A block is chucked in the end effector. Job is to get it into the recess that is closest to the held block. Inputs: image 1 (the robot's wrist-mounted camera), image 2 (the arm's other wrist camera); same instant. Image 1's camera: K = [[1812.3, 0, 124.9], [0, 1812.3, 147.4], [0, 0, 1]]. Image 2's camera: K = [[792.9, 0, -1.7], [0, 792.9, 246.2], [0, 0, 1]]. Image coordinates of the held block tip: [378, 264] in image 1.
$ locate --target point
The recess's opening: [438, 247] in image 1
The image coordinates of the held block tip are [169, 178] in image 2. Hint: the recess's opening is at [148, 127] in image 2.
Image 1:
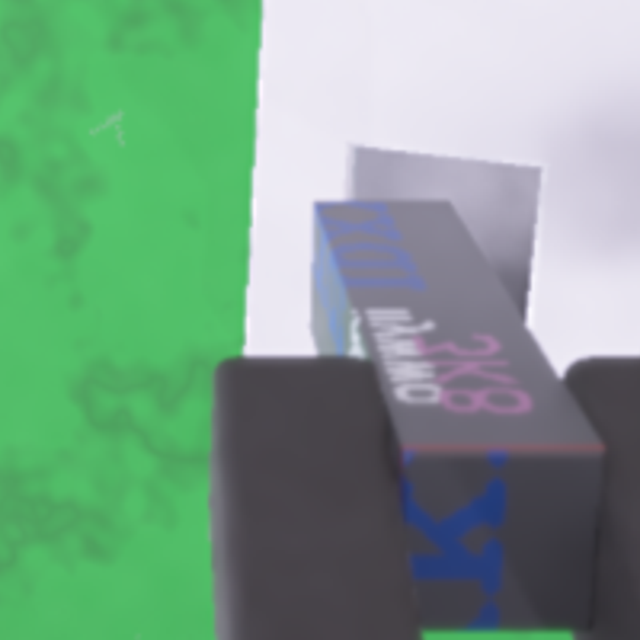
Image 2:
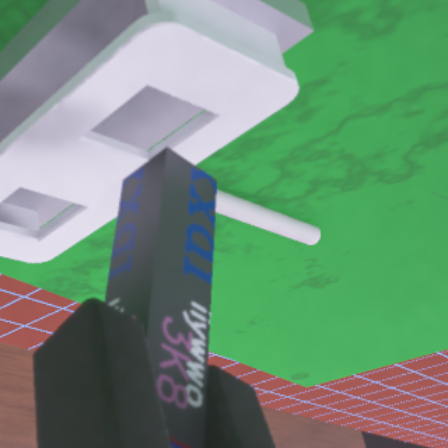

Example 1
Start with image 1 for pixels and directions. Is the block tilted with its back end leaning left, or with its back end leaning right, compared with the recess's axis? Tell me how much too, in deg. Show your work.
Tip at [378, 264]
50 mm back along its center line: [464, 462]
If it were straight, that would be at [250, 443]
The difference has a component of 207.9 px right
At about 12.55 px/mm, that's 207.9 / 12.55 = 16.6 mm
Its back end leans asin(16.6 / 50) = 19° that way, so its tip points left
Answer: Right, 19°
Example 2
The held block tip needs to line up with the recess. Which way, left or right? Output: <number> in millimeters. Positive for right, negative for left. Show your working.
Tip at [378, 264], recess at [438, 247]
Gap along the axis ≈ 11.4 mm
Pushed straight in, it lands at [399, 234]
Its miss has a component of 39.6 px left
Scale that way ≈ 9.04 px/mm
Offset = 39.6 / 9.04 = 4.4 mm
Answer: 4.4
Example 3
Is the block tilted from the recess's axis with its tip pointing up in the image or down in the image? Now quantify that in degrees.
0°
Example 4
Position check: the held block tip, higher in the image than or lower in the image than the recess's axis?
Higher
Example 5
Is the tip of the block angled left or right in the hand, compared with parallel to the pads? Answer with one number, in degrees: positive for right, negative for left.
0
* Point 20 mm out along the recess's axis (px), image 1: [403, 302]
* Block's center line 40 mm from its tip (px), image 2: [153, 334]
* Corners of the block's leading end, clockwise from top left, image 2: [122, 178], [167, 144], [217, 178], [171, 209]
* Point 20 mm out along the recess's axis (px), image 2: [164, 206]
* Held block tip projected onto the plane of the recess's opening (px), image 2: [160, 135]
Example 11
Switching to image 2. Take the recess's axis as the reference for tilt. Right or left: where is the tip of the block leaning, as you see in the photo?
right
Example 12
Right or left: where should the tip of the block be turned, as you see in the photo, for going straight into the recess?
left
